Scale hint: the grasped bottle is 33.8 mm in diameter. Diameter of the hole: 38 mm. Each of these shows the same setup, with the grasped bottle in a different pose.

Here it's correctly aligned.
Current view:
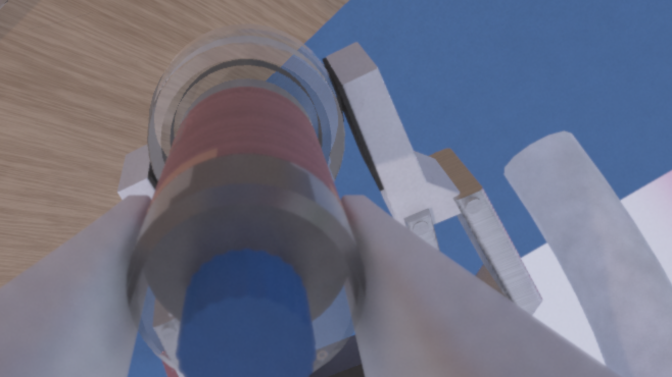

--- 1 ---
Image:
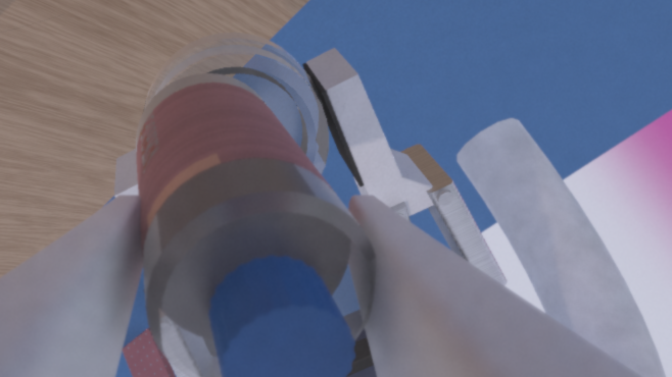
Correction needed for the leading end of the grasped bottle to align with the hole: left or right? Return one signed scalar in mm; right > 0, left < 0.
7.5

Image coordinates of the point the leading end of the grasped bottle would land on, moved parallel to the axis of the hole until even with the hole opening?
x=205, y=130

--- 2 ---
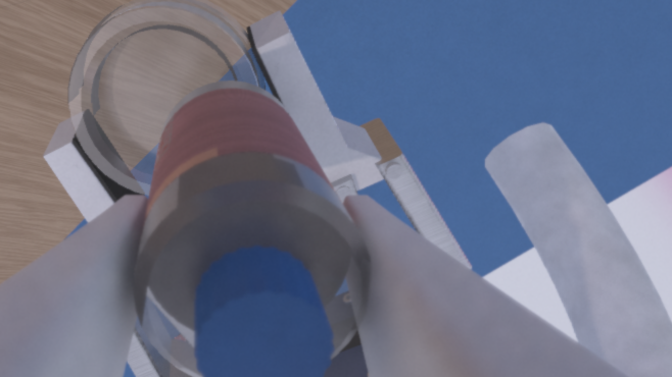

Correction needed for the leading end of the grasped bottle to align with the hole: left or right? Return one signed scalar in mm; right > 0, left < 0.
-17.9

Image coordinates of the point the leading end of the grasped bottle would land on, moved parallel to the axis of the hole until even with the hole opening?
x=229, y=138

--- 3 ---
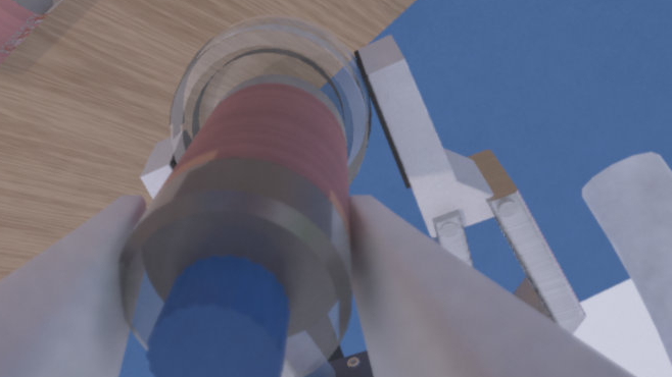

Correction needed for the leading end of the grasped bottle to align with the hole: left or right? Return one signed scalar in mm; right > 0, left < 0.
-2.9

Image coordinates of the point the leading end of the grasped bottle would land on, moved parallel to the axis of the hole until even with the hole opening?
x=276, y=141
